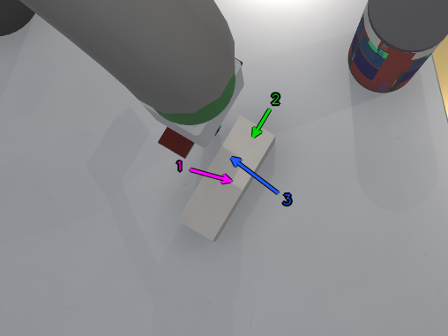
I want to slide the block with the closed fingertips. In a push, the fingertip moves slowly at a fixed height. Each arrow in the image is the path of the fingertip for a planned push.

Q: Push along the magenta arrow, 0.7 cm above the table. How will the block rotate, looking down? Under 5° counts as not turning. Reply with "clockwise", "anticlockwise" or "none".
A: none
